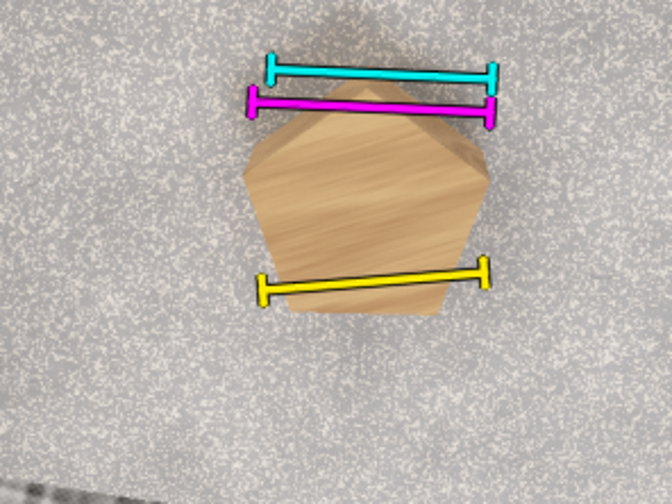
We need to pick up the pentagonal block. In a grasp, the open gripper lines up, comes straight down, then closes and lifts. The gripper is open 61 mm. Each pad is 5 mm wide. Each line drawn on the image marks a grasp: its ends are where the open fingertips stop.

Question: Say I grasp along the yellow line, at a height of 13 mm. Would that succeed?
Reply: Yes.
